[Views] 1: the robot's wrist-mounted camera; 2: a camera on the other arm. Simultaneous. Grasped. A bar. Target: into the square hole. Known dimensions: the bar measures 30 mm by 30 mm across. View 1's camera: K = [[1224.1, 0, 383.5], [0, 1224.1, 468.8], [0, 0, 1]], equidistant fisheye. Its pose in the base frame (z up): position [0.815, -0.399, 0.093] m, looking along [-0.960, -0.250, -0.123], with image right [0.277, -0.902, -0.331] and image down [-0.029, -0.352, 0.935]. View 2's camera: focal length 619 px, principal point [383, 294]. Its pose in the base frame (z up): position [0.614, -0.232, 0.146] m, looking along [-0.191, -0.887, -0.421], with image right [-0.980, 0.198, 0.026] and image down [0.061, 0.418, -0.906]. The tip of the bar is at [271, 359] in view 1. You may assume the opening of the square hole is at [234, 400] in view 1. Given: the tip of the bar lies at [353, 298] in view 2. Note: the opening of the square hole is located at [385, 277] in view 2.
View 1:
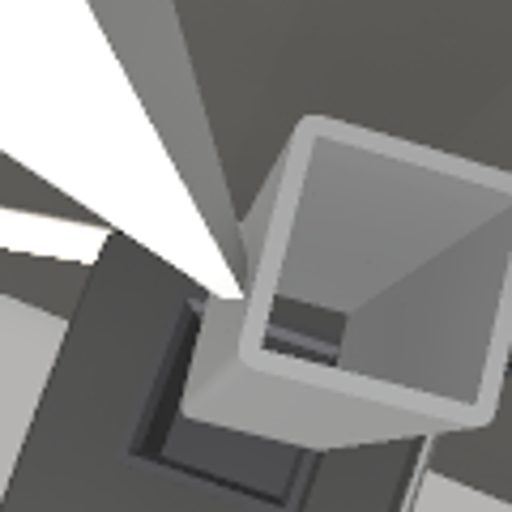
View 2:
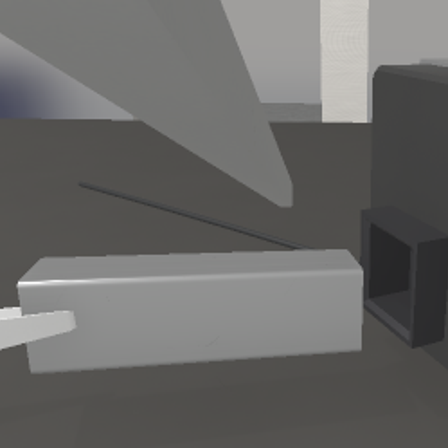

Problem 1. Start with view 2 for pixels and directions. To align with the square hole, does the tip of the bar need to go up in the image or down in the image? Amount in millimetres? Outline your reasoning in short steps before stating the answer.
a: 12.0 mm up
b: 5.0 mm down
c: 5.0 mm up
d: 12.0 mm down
Tip at [353, 298], square hole at [385, 277]
Gap along the axis ≈ 9.7 mm
Pushed straight in, it lands at [376, 293]
Its miss has a component of 13.9 px down in the image
Scale that way ≈ 2.78 px/mm
Offset = 13.9 / 2.78 = 5.0 mm
Answer: c
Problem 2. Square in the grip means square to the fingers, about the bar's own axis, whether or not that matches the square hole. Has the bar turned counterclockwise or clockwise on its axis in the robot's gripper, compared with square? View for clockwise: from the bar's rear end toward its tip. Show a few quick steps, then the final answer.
Across its tip, its midline runs from [352, 337] to [354, 257]
Square in the fingers, that would run from [354, 339] to [352, 256]
So it's rolled about 14° clockwise
Answer: clockwise
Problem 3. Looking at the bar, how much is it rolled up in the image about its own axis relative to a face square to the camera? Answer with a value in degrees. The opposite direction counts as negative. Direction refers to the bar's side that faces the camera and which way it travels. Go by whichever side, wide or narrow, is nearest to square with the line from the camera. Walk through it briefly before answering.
Across its tip, its midline runs from [352, 337] to [354, 257]
Square to the camera, that would run from [355, 339] to [351, 256]
So it's rolled about 19° down in the image
Answer: -19
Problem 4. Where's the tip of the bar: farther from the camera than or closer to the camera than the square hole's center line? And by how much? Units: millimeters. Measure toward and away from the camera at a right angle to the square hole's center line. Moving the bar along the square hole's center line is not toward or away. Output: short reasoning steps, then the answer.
View 2: tip at [353, 298], square hole at [385, 277]
View 1: tip at [271, 359], square hole at [234, 400]
Let g be the gap along the axis, d the offset away from view 2's camera, and s the offset downward in view 2
s ≈ 5.0 mm
In view 2 it looks 12.9 mm out along the axis: 0.88 g + 0.47 d - 0.01 s = 12.9
In view 1 it looks 10.6 mm across the axis (right is positive): 0.88 d + 0.47 s = 10.6
Solving: g = 9.7 mm, d = 9.4 mm
Answer: 9.4 mm farther
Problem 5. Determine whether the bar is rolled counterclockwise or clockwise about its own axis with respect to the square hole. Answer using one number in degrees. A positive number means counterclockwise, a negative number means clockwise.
+6
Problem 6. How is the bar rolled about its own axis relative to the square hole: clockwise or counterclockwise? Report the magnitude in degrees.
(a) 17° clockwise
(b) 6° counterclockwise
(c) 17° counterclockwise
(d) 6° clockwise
b
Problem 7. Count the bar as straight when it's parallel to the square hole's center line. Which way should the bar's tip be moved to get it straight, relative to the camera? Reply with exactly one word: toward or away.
away
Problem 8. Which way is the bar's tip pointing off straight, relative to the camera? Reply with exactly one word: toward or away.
toward
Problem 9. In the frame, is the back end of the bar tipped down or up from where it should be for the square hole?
up
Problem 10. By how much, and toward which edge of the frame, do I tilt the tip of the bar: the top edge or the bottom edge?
9° toward the top edge
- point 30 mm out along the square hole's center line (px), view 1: [211, 368]
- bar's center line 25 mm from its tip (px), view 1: [291, 345]
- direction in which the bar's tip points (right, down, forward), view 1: [-0.22, 0.01, 0.97]
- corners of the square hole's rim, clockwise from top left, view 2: [365, 223], [410, 250], [406, 333], [364, 299]
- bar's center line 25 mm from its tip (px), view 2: [283, 301]
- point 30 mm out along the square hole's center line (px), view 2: [307, 293]
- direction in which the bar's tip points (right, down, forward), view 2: [0.97, -0.05, 0.25]
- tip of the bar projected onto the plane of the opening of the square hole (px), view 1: [277, 370]
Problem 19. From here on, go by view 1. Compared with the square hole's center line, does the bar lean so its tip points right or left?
left
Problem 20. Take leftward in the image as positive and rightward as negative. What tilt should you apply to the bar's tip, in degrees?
-14°
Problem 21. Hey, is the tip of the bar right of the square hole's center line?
yes
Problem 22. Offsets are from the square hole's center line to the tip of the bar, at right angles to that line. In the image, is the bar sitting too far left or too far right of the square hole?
Right
